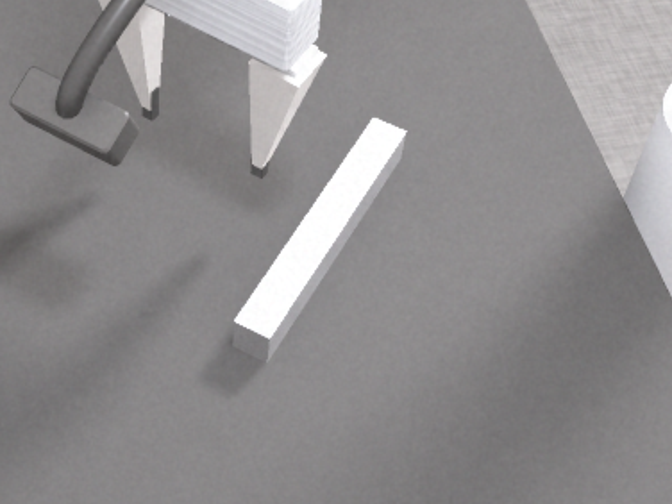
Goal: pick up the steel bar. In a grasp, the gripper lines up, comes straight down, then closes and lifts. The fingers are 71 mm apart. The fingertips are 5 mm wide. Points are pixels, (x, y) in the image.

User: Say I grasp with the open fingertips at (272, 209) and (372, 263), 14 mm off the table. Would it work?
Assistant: Yes
